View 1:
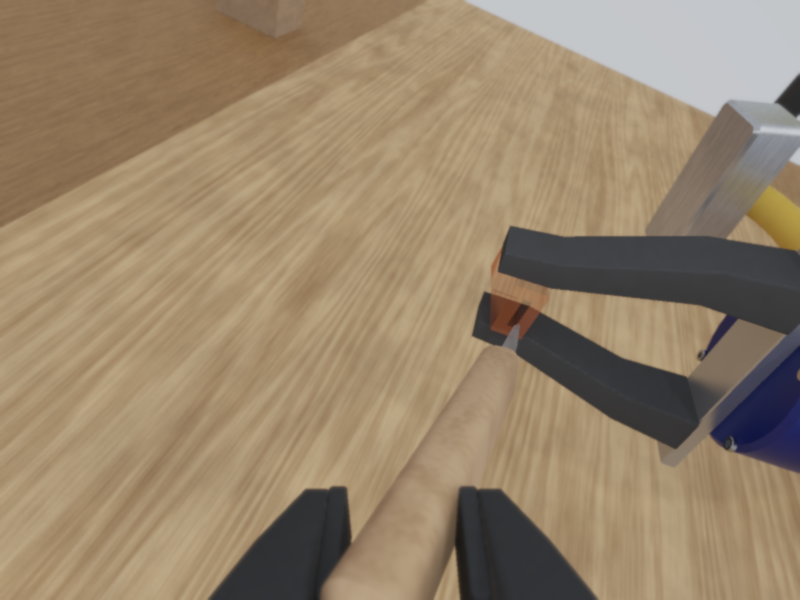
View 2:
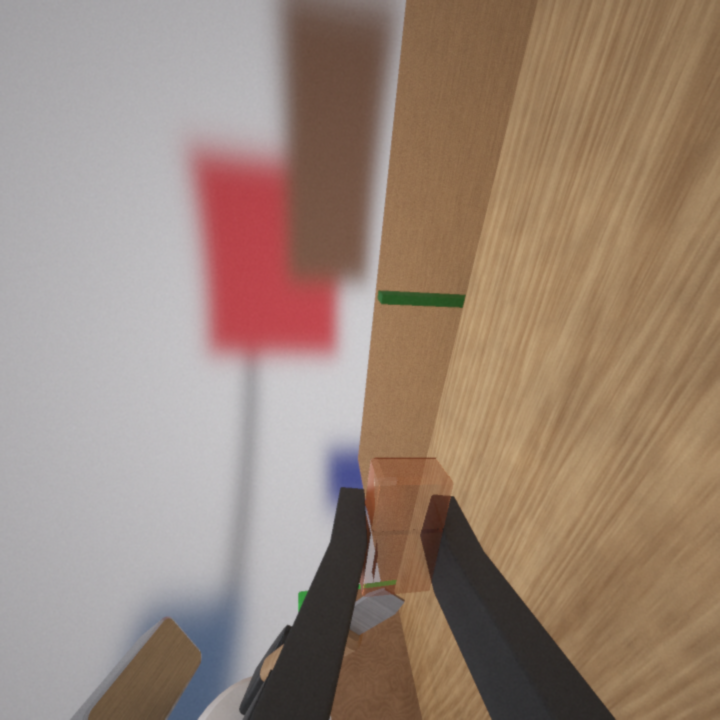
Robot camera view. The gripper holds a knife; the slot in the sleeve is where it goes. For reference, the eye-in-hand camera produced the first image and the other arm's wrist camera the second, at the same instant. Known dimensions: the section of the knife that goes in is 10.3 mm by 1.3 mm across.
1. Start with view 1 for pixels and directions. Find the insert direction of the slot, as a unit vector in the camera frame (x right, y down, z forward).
[0.14, -0.64, 0.76]
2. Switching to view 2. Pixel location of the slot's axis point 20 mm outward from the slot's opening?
(383, 624)
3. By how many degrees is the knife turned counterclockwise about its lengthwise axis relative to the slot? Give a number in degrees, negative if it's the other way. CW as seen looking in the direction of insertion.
21
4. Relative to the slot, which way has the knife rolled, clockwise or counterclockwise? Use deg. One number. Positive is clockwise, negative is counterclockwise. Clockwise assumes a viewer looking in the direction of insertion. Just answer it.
-21
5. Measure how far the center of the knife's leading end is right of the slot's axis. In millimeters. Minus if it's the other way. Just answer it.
2
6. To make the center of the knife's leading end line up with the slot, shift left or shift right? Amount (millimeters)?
left, 2 mm
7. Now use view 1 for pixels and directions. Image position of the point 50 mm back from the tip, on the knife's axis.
(484, 398)
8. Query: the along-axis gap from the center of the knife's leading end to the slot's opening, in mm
8 mm
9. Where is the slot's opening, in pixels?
(519, 314)
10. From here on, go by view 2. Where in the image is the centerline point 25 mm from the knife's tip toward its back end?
(357, 619)
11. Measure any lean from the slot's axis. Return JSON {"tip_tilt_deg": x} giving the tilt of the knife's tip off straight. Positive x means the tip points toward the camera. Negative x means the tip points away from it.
{"tip_tilt_deg": 12}
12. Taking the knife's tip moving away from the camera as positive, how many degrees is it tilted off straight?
-12°
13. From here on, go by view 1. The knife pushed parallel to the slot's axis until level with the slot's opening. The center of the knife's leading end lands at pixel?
(516, 318)
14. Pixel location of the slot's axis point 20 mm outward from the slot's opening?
(521, 358)
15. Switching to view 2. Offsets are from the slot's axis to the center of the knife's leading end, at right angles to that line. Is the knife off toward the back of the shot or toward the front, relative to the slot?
Toward the back
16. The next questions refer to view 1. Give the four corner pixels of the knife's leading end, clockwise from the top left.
(518, 323), (520, 324), (517, 345), (515, 345)
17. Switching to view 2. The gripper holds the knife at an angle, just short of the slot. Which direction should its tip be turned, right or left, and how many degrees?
Left, 26 degrees
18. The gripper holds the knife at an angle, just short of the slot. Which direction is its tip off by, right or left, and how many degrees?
Right, 26 degrees
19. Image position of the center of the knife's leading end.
(394, 594)
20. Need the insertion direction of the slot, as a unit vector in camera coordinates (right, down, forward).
[0.11, -0.96, -0.24]
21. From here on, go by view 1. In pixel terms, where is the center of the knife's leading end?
(517, 334)
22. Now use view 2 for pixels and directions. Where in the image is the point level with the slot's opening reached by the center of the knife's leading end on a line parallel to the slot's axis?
(398, 575)
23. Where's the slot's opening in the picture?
(391, 574)
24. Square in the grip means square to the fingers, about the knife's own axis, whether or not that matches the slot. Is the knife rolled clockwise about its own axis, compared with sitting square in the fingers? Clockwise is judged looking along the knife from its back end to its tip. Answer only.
yes
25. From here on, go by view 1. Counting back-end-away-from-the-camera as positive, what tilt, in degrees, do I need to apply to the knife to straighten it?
27 degrees
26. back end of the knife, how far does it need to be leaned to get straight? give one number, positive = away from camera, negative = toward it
+27°
